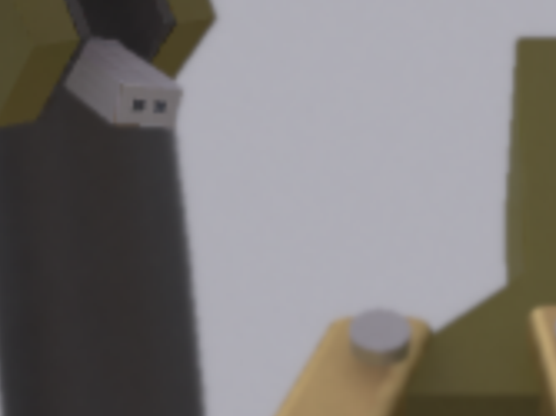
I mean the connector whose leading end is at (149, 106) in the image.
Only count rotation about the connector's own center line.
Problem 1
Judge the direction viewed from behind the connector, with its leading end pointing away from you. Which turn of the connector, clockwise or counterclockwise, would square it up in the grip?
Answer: clockwise
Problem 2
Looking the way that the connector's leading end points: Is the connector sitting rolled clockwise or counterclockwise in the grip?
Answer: counterclockwise
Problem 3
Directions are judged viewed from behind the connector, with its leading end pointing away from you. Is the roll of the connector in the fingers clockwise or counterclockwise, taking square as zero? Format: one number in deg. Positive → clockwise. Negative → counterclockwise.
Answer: -14
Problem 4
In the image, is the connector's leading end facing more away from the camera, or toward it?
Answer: toward
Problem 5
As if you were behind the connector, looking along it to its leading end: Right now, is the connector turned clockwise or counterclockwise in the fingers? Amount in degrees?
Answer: 14 deg counterclockwise
